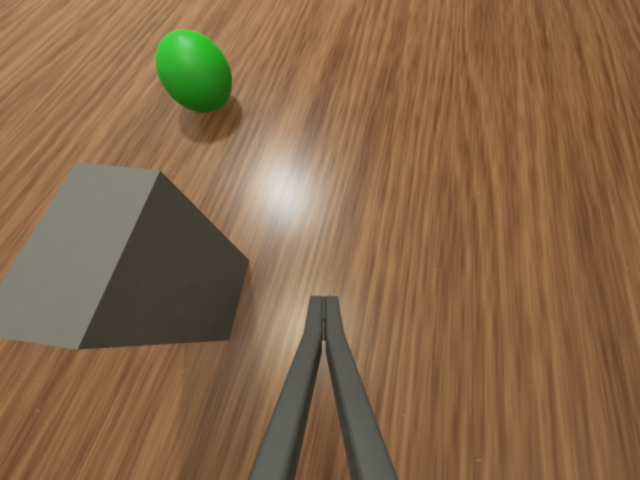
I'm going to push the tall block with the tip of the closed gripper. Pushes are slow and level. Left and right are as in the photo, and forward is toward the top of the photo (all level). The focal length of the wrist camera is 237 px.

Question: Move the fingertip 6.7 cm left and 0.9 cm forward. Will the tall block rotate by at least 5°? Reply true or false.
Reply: false

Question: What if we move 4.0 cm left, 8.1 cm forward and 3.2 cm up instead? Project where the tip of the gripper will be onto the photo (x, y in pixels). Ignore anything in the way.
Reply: (260, 169)
